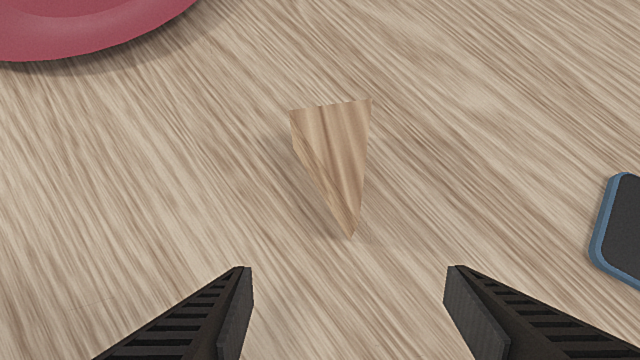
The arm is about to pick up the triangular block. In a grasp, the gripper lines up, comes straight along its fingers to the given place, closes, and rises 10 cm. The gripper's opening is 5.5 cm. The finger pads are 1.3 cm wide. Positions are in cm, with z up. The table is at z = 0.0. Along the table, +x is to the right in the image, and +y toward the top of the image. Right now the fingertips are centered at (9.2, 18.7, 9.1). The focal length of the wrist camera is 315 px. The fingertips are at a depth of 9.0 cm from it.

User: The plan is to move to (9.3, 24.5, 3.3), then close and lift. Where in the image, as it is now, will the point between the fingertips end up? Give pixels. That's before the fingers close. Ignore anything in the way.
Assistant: (337, 178)

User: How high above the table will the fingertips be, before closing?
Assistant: 3.3 cm

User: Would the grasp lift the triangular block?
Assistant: Yes.
